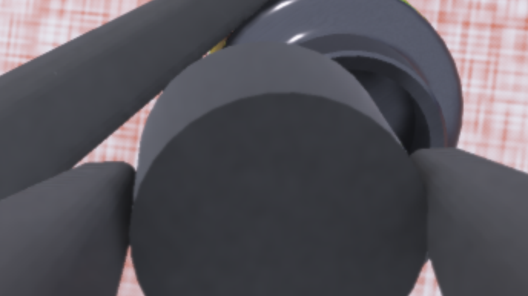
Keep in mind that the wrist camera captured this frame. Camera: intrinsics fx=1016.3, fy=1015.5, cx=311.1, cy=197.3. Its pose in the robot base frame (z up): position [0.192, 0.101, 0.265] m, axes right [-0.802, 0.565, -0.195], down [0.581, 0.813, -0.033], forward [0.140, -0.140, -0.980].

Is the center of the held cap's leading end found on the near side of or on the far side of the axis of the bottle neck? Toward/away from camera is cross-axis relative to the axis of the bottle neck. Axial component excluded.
near side

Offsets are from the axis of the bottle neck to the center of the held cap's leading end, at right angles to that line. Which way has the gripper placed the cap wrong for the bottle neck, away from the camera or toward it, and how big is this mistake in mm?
Toward the camera, 4.1 mm.

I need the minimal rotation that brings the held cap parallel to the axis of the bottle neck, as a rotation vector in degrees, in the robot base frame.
[2, 1, -1]

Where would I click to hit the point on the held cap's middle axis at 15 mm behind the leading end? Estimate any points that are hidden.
(274, 207)

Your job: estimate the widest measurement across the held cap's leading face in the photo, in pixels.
249

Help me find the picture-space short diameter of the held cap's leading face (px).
233

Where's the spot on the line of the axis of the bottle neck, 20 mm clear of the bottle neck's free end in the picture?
(370, 201)

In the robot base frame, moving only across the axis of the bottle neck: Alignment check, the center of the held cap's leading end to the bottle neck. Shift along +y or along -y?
+y

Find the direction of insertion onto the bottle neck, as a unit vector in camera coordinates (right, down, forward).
[-0.08, -0.34, 0.94]

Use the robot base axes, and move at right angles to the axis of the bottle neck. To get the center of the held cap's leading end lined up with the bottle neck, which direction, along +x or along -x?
-x

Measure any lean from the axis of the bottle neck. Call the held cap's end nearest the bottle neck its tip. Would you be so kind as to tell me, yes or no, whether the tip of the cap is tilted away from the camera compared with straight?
No

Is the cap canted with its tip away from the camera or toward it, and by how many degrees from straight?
Tip toward the camera, 1.5°

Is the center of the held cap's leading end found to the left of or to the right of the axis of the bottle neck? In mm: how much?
11.1 mm left

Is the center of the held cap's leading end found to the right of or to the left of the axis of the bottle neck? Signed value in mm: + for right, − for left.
-11.1

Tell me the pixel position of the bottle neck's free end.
(349, 150)

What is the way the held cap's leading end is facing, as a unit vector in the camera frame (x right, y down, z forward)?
[-0.12, -0.36, 0.93]

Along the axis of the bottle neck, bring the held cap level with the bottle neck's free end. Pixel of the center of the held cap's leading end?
(261, 143)

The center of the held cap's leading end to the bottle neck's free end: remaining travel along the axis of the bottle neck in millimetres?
8.7 mm

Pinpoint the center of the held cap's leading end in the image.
(264, 163)

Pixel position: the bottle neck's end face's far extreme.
(371, 235)
